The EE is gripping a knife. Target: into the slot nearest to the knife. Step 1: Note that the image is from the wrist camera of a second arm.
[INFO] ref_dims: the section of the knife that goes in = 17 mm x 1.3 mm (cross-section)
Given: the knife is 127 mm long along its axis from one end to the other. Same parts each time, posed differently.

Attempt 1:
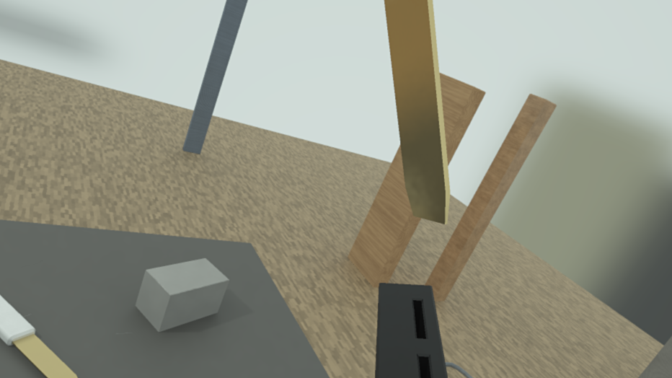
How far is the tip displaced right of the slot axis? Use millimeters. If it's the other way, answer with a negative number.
0.5

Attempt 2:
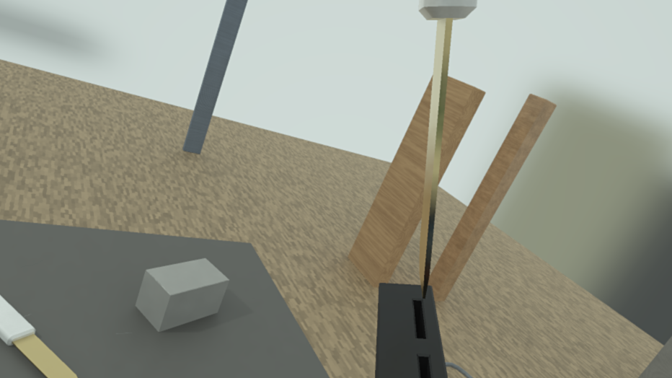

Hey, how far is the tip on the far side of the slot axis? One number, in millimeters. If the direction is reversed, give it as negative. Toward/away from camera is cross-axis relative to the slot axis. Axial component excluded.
0.0

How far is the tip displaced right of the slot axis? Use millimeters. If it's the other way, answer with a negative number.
0.0

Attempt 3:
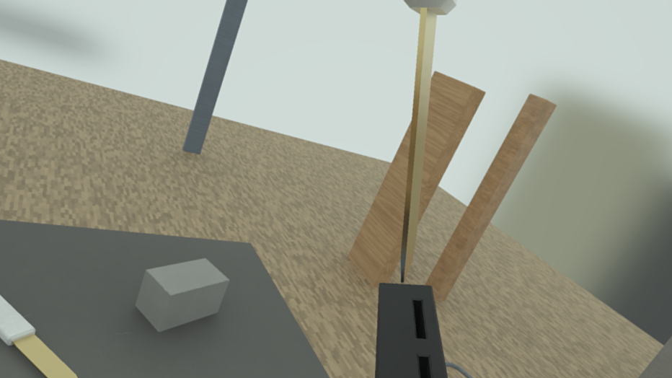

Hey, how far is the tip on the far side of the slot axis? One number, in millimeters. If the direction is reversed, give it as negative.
3.0

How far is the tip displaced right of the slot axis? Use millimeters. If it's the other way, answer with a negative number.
-4.4

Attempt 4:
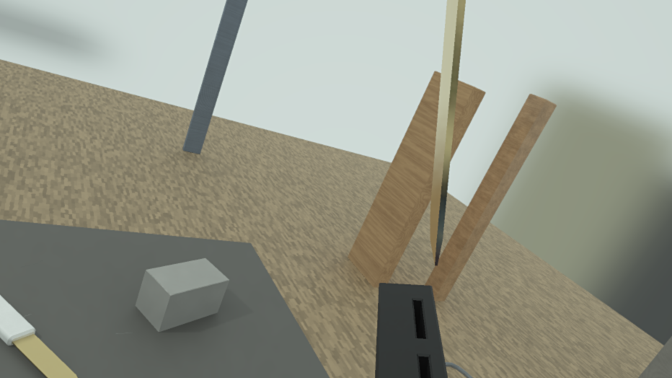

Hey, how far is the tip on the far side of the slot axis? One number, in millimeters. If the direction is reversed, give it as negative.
-4.5

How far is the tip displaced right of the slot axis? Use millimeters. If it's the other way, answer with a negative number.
2.2

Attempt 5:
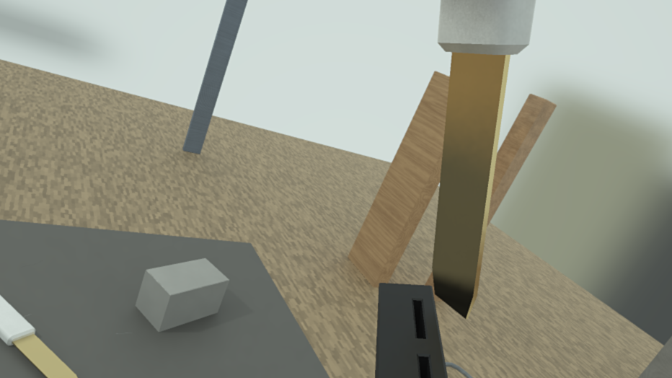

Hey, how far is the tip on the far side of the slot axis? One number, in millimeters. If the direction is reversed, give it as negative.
2.5

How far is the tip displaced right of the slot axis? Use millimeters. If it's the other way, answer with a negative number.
8.1
